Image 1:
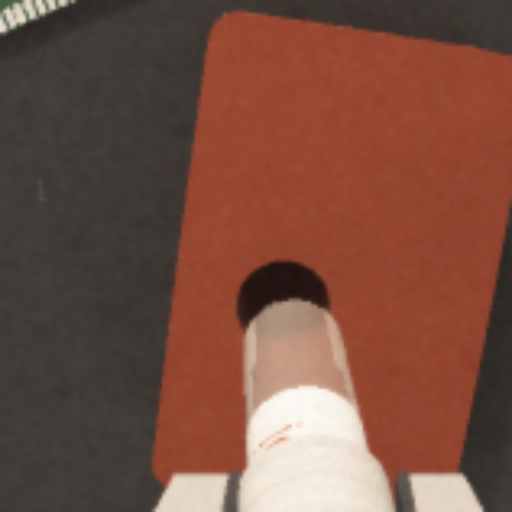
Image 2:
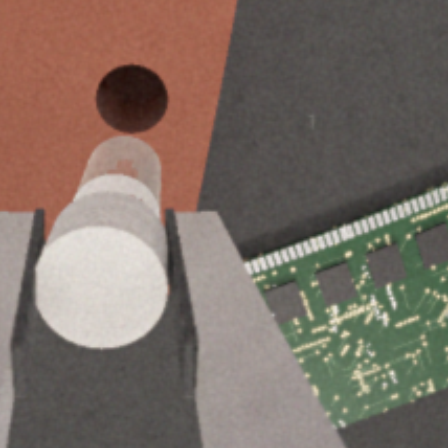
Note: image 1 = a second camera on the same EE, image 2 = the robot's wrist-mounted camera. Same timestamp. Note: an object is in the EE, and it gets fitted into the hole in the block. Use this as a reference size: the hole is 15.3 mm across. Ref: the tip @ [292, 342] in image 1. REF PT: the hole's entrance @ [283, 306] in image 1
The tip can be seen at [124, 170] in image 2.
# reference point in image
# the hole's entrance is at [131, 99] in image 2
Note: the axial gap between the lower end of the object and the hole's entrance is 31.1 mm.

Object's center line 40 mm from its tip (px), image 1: [313, 501]
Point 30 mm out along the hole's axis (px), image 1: [291, 366]
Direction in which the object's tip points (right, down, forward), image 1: [-0.07, -0.27, 0.96]
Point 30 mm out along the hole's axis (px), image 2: [125, 148]
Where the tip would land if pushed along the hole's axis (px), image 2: [131, 116]
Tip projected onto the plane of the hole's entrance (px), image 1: [284, 284]
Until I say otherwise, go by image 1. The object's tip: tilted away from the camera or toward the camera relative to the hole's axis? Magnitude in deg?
Toward, 7 deg
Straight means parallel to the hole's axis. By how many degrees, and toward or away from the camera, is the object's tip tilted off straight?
7 degrees, toward the camera.
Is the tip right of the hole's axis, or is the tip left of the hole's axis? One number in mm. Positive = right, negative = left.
0.6
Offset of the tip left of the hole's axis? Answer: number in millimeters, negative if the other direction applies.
-0.6
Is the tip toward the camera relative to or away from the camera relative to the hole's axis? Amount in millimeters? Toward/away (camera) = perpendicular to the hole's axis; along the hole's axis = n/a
Toward, 3.7 mm
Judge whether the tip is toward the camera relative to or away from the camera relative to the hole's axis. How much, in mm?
Toward, 3.7 mm
